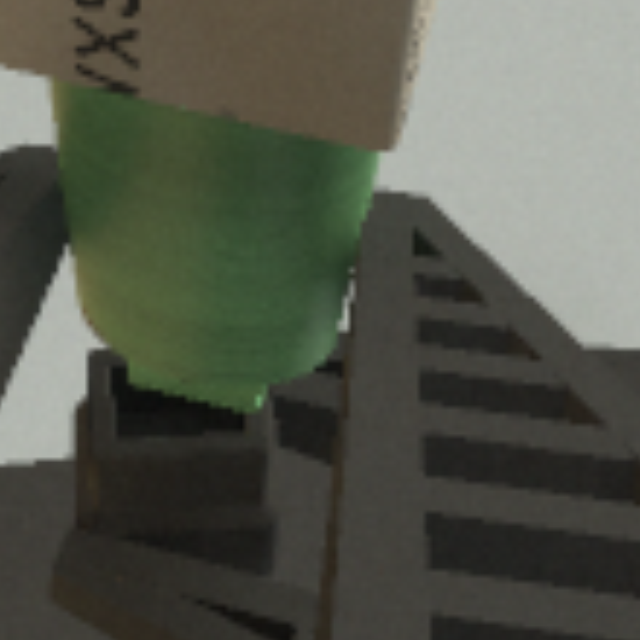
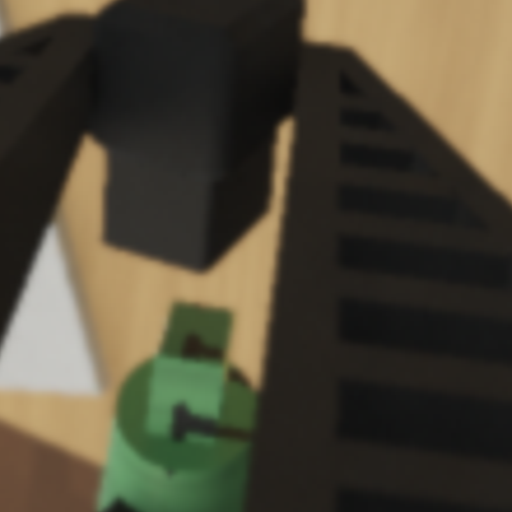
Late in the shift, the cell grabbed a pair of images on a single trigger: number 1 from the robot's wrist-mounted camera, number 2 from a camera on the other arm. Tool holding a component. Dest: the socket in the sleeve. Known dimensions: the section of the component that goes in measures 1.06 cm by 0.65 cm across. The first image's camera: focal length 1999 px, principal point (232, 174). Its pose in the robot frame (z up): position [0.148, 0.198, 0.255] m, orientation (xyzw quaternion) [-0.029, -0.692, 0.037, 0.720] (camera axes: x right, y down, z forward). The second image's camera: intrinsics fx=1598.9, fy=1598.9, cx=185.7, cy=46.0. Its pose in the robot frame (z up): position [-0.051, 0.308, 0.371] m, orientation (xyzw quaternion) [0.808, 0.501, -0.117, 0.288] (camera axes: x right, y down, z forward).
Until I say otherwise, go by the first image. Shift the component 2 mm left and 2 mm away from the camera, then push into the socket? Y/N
No. Swing the component's rear end 3 degrees toward the camera, pivoting on its tip. Twist it 19 degrees counterclockwise, as seen from its rear end. Then make that move, and push it straight in.
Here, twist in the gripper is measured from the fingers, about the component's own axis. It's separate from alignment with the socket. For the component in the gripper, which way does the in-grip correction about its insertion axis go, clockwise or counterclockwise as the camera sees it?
counterclockwise
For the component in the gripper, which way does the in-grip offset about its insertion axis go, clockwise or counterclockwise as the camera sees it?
clockwise
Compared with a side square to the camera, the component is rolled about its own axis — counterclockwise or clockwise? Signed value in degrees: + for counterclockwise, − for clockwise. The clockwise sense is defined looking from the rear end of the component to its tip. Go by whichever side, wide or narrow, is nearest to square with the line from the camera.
-13
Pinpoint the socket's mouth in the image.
(177, 398)
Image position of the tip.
(204, 367)
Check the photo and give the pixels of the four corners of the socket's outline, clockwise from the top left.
(110, 365), (239, 359), (245, 431), (113, 437)
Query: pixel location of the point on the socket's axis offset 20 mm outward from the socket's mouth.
(179, 270)
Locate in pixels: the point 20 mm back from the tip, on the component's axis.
(211, 216)
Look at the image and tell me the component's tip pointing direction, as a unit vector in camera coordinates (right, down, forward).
[-0.04, 0.62, 0.78]
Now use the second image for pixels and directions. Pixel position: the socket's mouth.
(188, 229)
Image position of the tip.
(197, 331)
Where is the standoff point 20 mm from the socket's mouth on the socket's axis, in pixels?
(176, 408)
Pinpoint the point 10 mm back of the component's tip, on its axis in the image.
(185, 419)
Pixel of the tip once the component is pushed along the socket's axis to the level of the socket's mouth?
(203, 244)
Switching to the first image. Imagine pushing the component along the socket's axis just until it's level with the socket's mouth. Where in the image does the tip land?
(202, 423)
